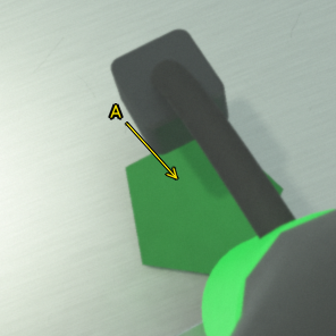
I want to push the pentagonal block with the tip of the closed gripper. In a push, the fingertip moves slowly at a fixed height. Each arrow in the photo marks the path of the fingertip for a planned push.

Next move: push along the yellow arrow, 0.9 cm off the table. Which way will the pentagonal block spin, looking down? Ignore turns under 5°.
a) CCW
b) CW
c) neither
c
